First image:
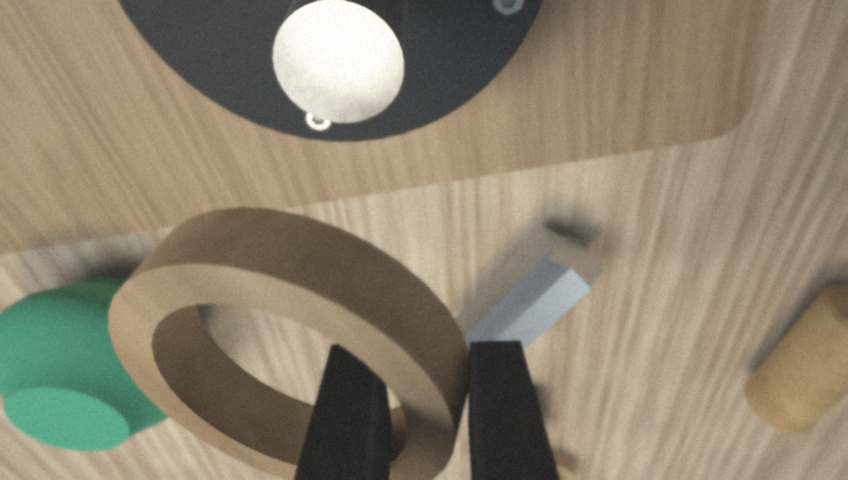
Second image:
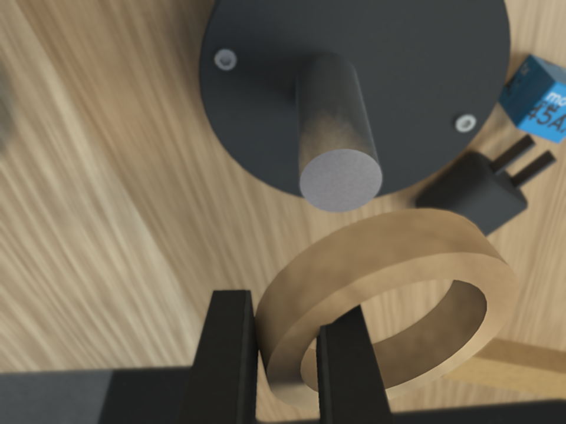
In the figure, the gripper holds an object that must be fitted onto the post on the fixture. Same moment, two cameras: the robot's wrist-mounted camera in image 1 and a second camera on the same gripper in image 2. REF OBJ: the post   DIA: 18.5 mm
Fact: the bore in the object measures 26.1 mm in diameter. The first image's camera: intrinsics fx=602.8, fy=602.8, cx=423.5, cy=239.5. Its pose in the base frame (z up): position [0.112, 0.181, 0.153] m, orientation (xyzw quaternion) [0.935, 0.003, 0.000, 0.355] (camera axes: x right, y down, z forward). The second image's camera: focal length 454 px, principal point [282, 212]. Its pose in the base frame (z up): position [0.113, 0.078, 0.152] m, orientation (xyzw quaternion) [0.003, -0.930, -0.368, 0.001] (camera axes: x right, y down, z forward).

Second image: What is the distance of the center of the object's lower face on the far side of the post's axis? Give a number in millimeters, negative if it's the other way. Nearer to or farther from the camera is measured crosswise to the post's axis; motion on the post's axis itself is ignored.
-11

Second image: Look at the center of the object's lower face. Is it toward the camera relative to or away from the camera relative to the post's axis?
toward

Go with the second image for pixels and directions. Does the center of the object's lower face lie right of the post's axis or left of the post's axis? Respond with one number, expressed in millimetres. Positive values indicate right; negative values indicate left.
2

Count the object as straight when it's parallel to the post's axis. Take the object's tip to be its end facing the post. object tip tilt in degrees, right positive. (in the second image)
-15

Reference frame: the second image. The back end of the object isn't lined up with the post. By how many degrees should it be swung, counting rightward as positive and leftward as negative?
-15°

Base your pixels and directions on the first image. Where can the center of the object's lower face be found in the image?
[309, 337]

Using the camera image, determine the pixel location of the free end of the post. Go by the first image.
[338, 65]

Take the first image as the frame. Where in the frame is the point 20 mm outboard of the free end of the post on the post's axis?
[320, 141]

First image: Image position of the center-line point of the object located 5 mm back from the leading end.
[289, 376]

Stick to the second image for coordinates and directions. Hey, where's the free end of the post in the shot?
[340, 182]

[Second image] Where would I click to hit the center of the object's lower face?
[372, 298]

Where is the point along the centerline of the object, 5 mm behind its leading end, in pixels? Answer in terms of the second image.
[386, 327]

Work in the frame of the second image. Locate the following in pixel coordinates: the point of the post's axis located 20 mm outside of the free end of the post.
[350, 248]

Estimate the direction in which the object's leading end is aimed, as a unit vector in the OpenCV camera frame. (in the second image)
[-0.26, -0.66, 0.71]

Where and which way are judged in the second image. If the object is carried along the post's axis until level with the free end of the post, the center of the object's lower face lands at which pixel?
[344, 140]

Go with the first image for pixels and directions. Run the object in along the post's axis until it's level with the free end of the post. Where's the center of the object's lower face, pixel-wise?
[346, 134]

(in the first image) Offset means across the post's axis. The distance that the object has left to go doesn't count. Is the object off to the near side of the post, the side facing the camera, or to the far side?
far

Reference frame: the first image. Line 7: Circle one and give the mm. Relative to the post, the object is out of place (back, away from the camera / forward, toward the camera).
Back, away from the camera, 11 mm
